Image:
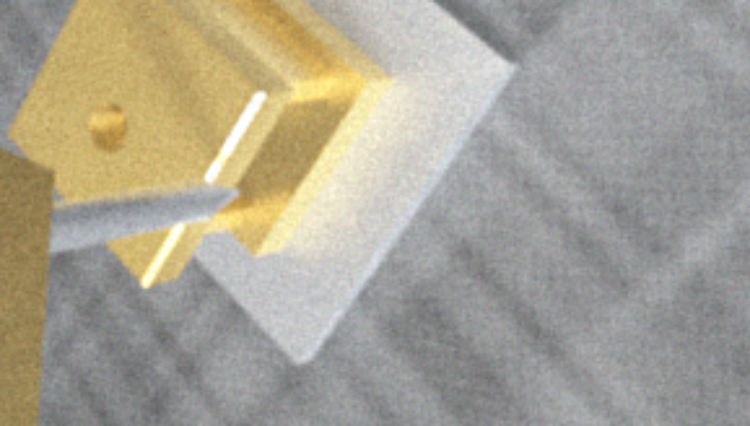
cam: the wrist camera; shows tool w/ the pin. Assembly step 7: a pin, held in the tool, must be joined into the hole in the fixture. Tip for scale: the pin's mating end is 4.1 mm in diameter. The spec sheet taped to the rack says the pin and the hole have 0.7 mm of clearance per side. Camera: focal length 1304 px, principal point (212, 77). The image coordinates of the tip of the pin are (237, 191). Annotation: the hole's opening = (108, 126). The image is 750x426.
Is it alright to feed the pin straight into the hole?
No. Move the pin 9 mm toward the top of the picture and 16 mm further from the camera. Then guide it straight in.
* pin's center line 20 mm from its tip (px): (105, 217)

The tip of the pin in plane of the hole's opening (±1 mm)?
yes
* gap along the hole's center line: 0 mm
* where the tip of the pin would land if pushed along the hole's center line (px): (238, 191)
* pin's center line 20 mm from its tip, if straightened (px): (104, 219)
